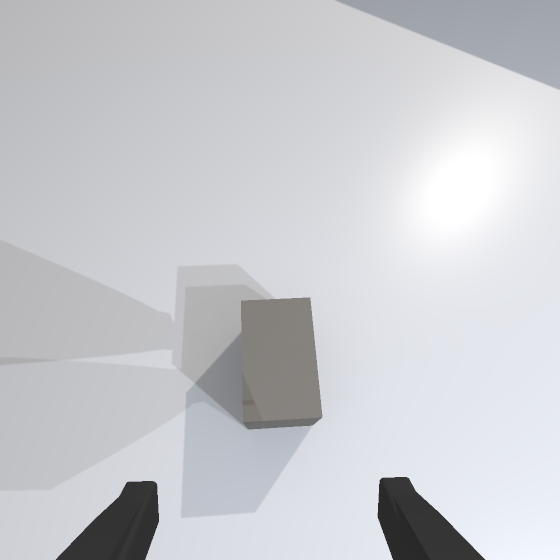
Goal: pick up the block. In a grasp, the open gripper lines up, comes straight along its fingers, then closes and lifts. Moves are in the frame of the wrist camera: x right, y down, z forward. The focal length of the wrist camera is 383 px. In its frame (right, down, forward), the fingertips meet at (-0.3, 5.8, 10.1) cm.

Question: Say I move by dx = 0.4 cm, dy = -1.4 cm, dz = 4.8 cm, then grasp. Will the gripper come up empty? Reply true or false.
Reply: true
